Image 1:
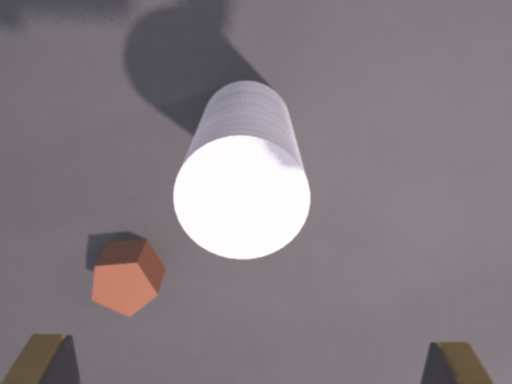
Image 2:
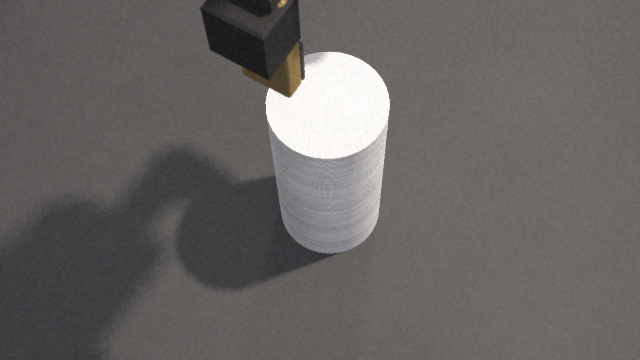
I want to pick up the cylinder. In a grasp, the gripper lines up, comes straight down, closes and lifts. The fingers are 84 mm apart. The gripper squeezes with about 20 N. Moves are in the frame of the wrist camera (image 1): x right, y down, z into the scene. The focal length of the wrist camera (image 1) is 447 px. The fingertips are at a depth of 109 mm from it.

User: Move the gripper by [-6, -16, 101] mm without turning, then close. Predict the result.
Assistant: It slips out as the fingers close.

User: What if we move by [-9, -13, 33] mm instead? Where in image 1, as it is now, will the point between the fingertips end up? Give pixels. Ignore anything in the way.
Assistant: [225, 286]

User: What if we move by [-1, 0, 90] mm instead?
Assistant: [250, 289]

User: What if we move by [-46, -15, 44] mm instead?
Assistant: [118, 274]

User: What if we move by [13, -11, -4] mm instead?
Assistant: [307, 328]

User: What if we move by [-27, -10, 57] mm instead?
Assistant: [180, 281]

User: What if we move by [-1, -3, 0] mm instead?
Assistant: [245, 355]

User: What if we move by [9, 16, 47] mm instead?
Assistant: [277, 359]
